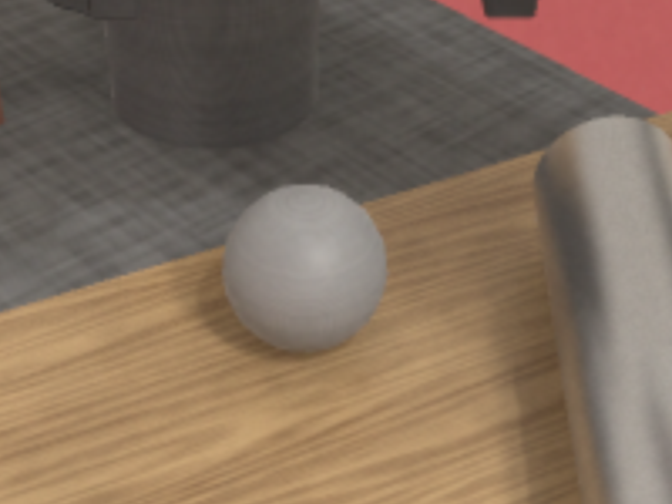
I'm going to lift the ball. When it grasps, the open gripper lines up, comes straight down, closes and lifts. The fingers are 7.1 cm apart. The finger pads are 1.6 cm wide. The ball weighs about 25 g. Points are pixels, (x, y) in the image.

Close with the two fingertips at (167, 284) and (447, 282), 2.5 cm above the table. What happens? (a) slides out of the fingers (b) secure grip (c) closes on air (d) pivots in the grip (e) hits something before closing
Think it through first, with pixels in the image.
Way in: clear.
The fingers overlap it by 1.7 cm from their tips.
Width at the pads: 4.0 cm
Once gripped, the pads press on it about 15° from head-on.
Weight: about 25 g
Center of mass: (304, 269), 1.1 cm horizontally from the middle of where it's gripped
The pads can hold that.
Answer: b
